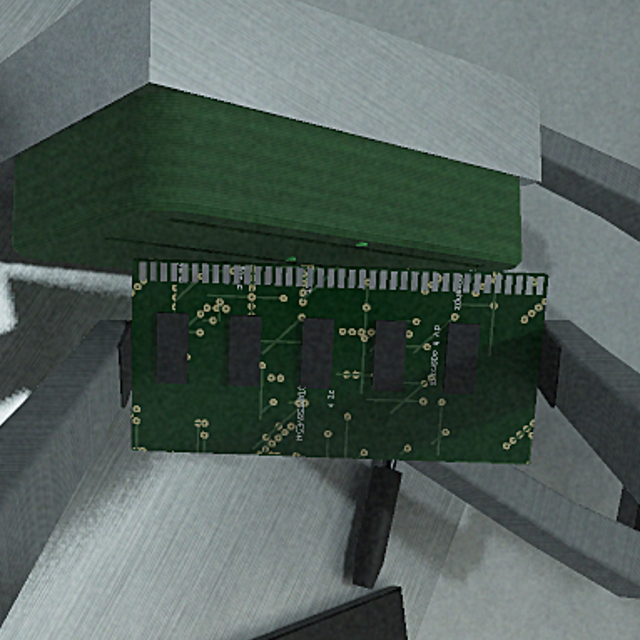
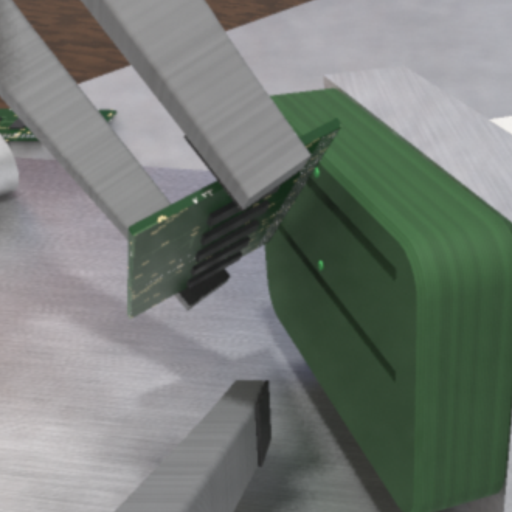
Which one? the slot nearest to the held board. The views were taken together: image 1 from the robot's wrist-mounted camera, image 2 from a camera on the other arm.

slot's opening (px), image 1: (346, 246)
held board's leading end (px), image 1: (340, 266)
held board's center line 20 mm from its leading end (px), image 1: (335, 367)
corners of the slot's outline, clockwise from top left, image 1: (167, 221), (176, 218), (483, 265), (473, 267)
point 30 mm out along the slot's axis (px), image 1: (347, 403)
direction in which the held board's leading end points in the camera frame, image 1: [0.04, -0.98, -0.21]
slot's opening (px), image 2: (318, 191)
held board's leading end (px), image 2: (297, 191)
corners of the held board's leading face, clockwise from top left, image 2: (335, 120), (340, 129), (271, 239), (267, 234)
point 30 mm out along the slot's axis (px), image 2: (171, 214)
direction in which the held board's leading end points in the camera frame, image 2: [0.81, -0.51, 0.29]
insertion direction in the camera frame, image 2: [0.92, -0.21, 0.33]
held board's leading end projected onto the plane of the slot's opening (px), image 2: (315, 188)
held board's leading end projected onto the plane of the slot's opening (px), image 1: (340, 245)
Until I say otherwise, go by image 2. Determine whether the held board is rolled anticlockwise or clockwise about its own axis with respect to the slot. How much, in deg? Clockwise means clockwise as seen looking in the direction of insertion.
38° anticlockwise
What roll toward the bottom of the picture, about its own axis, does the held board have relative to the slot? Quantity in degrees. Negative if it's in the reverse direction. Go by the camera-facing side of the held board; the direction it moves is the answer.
-38
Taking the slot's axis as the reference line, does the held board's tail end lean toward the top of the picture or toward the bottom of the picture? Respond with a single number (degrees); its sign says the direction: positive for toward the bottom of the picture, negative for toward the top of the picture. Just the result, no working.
18
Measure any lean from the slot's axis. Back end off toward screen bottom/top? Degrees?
Toward screen bottom, 18°
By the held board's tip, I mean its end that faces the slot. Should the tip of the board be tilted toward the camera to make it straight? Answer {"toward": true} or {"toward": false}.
{"toward": true}
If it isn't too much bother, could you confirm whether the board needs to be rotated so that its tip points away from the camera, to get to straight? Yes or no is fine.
No
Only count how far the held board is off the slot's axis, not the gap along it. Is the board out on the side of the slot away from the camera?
Yes
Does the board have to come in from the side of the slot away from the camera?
Yes
